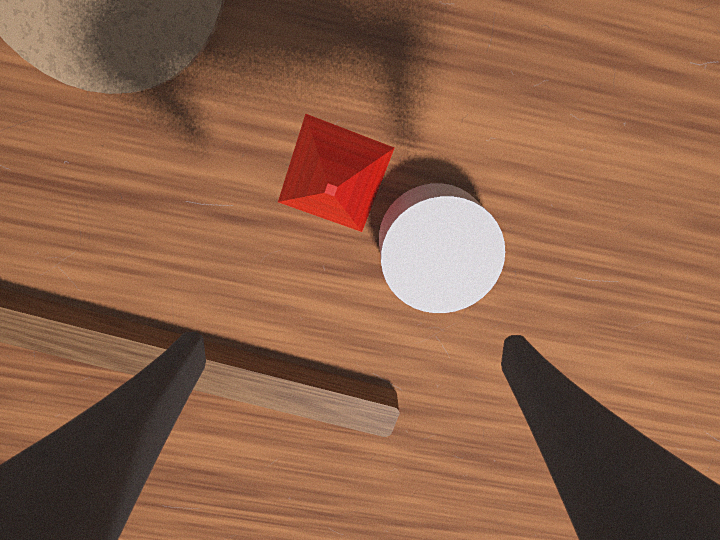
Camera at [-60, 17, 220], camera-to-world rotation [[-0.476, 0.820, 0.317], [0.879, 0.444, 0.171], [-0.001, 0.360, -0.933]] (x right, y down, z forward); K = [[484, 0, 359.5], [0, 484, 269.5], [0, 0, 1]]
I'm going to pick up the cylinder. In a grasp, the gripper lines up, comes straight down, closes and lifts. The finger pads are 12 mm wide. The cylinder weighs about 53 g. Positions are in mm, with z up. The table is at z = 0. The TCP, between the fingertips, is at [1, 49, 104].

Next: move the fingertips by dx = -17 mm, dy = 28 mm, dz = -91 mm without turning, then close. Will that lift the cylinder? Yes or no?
Yes

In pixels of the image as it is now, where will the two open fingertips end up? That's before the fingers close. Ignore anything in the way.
[338, 242] and [520, 244]

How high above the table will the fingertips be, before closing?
13 mm
